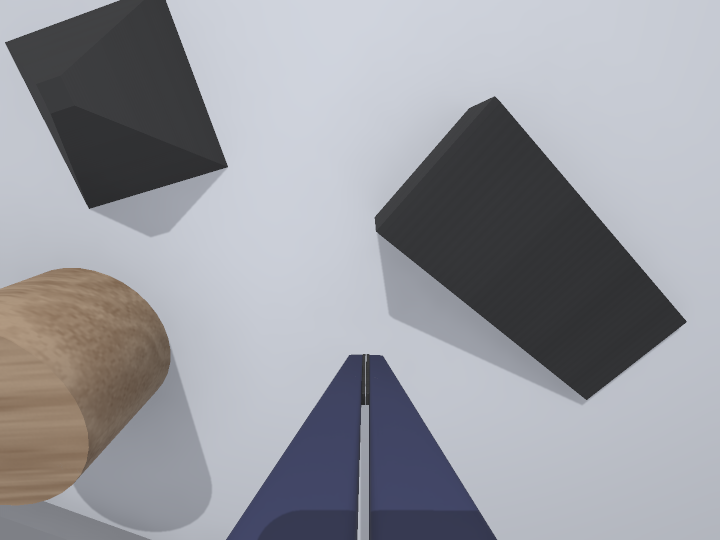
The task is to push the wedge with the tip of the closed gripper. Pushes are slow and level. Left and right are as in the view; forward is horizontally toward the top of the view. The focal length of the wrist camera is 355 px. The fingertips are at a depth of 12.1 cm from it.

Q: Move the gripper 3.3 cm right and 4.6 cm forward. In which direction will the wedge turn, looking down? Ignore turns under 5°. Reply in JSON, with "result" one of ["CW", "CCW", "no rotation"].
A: {"result": "CW"}

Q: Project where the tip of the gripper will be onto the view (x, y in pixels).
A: [475, 227]
